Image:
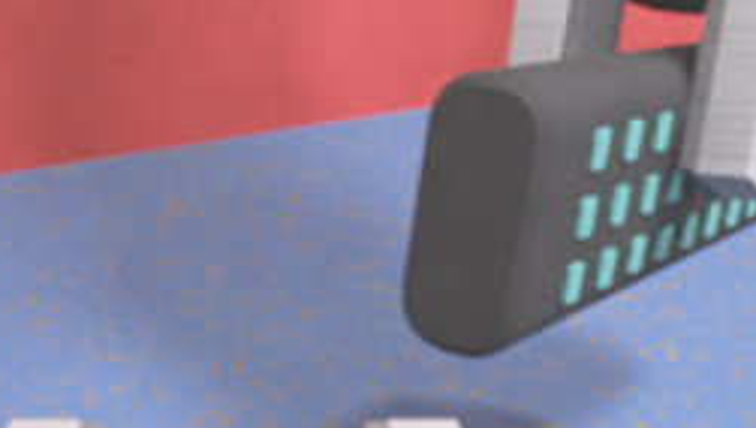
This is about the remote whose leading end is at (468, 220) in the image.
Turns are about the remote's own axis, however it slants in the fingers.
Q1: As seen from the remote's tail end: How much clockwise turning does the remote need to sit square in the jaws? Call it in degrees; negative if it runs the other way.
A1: 8
